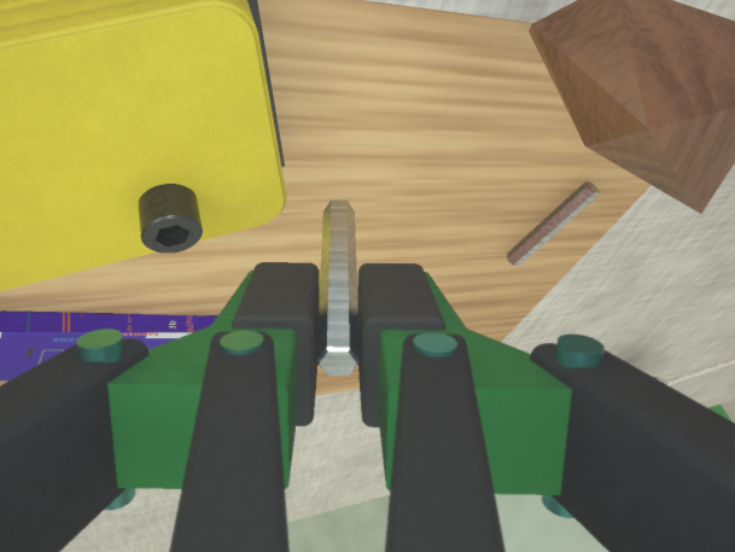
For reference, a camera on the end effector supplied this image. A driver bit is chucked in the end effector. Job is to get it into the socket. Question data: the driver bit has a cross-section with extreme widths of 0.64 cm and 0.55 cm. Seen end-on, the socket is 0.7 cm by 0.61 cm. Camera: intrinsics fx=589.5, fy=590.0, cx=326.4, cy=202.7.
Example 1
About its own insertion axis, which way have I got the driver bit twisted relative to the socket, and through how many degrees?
Clockwise, through 6 degrees.
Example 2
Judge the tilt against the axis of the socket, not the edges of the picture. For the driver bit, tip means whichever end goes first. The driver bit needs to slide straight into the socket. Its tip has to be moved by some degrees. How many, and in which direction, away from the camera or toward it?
21 degrees, toward the camera.
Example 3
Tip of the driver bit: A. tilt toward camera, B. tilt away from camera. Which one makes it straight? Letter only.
A
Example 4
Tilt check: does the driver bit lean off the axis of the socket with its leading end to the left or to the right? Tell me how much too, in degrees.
Right, 14 degrees
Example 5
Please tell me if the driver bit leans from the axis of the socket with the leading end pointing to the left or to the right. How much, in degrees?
Right, 14 degrees
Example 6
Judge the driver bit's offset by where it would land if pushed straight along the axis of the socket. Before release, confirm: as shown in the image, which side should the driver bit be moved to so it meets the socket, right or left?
Left
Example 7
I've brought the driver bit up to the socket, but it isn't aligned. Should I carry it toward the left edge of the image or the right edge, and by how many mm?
The left edge, 33.5 mm
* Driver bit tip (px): [339, 210]
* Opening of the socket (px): [172, 236]
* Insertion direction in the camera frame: [-0.27, -0.75, 0.61]
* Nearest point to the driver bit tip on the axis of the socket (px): [173, 247]
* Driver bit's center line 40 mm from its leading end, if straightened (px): [407, 395]
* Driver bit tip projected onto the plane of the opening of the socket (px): [335, 200]
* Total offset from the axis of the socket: 33.5 mm
